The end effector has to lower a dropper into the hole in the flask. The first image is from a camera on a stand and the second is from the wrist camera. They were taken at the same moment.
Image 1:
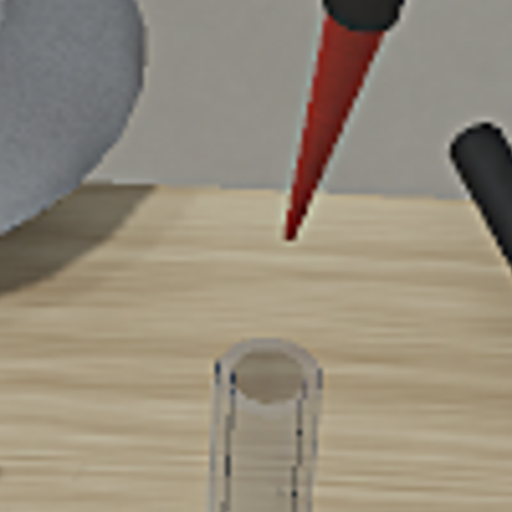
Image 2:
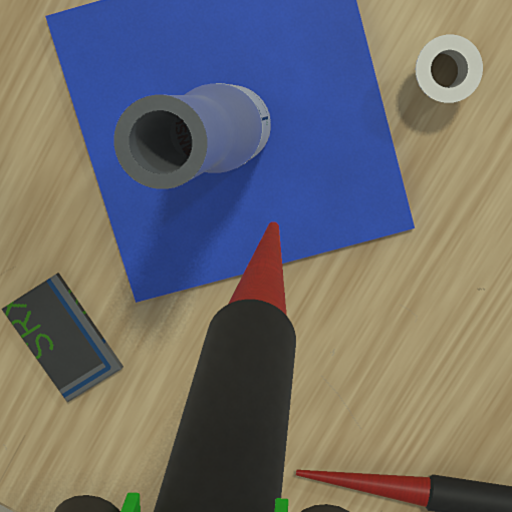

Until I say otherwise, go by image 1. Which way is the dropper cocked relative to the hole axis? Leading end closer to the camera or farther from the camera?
Closer

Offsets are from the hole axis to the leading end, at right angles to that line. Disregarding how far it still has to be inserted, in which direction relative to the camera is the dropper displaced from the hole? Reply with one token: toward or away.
away

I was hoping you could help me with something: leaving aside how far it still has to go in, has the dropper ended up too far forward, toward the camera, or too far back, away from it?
back

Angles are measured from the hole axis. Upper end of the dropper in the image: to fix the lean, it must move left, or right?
left

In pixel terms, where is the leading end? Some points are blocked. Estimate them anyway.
(288, 236)

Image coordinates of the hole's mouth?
(268, 376)

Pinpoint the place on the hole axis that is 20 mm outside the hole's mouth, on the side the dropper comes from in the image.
(275, 283)

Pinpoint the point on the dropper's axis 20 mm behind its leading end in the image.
(320, 136)

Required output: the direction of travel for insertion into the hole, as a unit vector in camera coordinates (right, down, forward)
[-0.01, 0.63, 0.78]

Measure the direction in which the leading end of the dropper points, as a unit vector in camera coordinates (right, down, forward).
[-0.20, 0.68, 0.70]

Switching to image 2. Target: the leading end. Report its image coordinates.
(273, 227)

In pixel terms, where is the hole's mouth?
(160, 142)

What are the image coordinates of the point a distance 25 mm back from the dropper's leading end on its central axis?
(262, 282)

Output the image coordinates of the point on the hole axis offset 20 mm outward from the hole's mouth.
(137, 148)

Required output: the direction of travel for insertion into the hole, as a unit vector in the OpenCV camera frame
[0.01, -0.19, 0.98]

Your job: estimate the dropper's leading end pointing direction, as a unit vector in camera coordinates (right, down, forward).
[0.02, -0.39, 0.92]

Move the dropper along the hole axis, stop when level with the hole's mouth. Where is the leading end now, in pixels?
(275, 222)

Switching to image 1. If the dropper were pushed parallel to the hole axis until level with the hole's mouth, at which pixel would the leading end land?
(287, 262)

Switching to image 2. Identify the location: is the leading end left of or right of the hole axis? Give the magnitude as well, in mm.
20.4 mm right
